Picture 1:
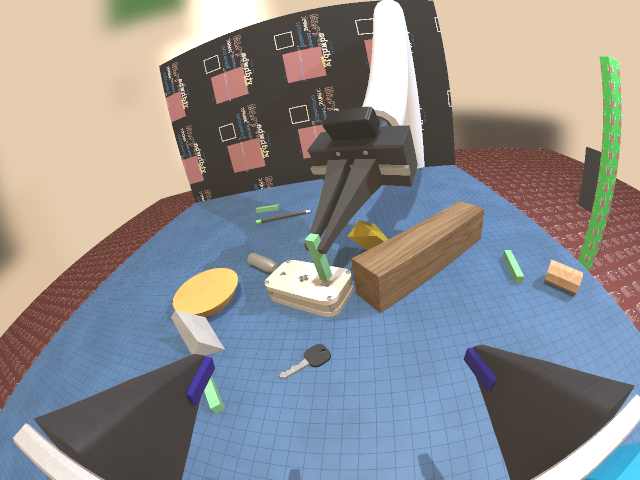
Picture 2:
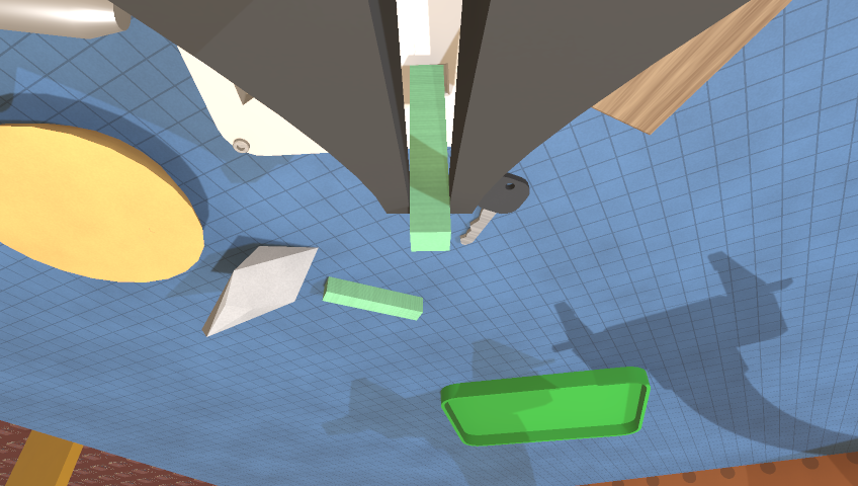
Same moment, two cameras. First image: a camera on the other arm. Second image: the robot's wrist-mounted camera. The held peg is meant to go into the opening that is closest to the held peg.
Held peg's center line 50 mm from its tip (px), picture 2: (430, 229)
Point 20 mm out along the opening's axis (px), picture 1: (322, 266)
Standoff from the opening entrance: 4 mm
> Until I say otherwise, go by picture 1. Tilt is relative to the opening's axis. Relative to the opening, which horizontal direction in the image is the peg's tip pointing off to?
Right
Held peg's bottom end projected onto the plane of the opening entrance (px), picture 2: (426, 69)
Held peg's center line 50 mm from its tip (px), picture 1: (312, 240)
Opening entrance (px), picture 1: (326, 282)
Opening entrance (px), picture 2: (430, 81)
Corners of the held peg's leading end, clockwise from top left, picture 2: (409, 65), (443, 64), (442, 89), (410, 90)
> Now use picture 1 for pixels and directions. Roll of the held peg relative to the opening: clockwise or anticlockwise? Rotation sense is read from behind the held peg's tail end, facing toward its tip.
Clockwise
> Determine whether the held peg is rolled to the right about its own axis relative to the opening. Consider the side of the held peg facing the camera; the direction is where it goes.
No
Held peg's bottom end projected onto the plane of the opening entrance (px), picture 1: (327, 280)
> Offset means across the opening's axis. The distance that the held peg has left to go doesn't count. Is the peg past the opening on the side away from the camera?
Yes
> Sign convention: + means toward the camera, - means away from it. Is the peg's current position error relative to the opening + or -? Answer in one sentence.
The error is -.
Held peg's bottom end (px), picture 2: (426, 77)
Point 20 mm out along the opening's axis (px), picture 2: (430, 123)
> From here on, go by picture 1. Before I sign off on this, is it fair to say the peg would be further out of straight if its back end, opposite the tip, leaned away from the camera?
No
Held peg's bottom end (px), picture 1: (326, 277)
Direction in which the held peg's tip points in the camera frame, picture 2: [-0.02, -0.88, 0.47]
